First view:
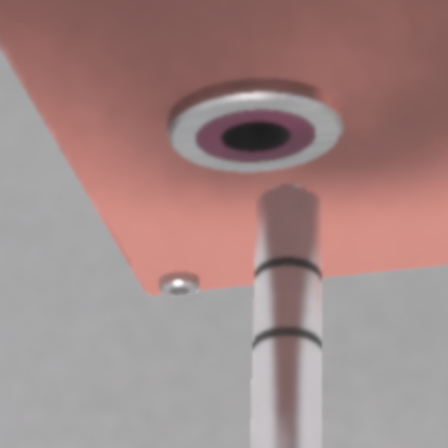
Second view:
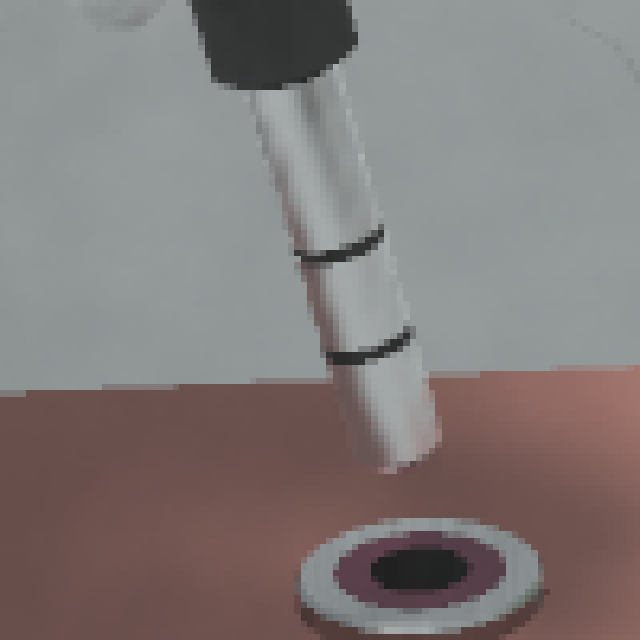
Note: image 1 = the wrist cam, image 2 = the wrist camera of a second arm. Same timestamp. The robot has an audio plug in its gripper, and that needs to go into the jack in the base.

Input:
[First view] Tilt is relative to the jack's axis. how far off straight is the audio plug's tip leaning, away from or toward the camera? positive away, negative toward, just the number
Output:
+11°
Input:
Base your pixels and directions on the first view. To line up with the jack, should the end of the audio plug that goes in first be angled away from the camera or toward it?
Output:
toward
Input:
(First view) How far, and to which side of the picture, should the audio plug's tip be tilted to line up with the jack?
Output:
4° to the left
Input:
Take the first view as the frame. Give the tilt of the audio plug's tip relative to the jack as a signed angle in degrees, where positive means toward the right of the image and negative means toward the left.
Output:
+4°
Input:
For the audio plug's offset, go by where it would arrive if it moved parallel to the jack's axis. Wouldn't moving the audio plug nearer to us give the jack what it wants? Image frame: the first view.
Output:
No
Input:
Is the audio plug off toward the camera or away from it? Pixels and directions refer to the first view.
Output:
toward
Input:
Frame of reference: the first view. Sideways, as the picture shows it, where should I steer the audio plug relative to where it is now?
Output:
Further left
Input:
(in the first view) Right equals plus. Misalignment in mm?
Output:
3 mm
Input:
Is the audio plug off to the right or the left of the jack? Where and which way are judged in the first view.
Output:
It's off to the right.
